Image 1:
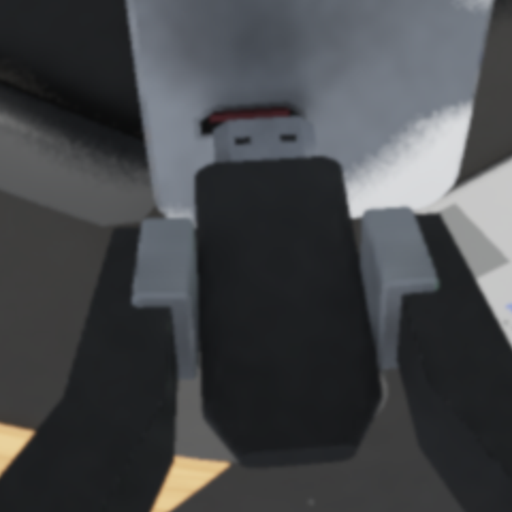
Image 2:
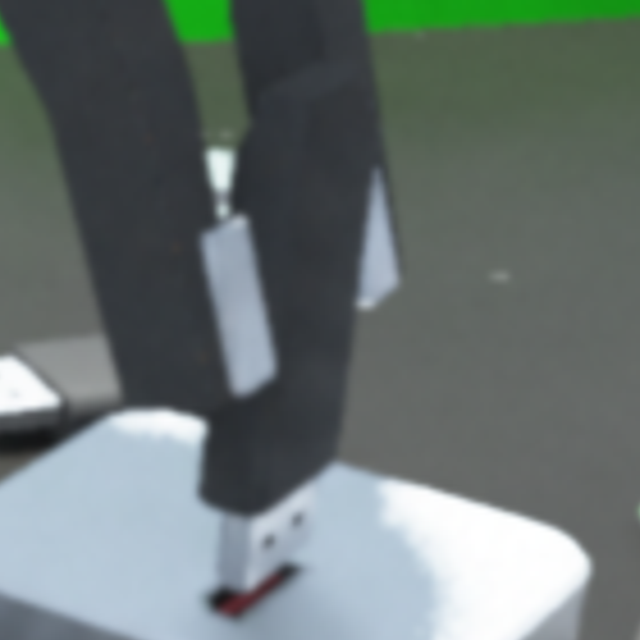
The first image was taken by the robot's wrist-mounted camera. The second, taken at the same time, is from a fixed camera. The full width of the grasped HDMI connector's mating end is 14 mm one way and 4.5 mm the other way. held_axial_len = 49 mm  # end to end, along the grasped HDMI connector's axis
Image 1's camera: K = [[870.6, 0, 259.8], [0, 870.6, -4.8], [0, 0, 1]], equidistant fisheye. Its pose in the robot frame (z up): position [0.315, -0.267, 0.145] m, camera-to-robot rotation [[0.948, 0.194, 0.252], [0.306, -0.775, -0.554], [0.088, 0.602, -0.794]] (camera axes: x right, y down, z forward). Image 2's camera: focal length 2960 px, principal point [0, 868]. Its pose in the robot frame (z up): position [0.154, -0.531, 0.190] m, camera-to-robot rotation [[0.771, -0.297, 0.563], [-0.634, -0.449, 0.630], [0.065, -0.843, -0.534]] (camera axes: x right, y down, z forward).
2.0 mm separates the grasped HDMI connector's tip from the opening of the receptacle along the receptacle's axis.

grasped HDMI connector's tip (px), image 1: [263, 128]
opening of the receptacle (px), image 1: [250, 120]
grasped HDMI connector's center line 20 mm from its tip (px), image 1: [275, 243]
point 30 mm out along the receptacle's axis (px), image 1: [270, 298]
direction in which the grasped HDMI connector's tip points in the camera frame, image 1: [-0.07, -0.60, 0.79]
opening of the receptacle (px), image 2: [249, 586]
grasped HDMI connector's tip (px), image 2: [258, 562]
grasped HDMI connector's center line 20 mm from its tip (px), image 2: [280, 376]
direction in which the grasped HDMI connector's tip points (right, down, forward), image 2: [-0.06, 0.84, 0.55]
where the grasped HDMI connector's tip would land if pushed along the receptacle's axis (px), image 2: [255, 580]
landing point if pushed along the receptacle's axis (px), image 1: [262, 118]

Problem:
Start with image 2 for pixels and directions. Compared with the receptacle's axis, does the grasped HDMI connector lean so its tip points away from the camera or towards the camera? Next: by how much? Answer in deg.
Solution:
away, 1°

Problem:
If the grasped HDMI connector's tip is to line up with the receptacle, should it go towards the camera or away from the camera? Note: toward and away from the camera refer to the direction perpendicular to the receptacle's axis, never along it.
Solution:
towards

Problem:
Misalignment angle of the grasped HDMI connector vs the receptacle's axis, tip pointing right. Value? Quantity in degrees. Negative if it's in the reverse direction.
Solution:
0

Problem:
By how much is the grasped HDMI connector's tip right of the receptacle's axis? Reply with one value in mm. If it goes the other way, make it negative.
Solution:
+1

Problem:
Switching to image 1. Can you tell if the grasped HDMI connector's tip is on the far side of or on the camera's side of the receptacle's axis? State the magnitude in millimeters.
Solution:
0 mm

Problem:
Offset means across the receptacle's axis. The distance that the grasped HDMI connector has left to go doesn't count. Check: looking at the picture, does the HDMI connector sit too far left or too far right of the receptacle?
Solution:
Too far right
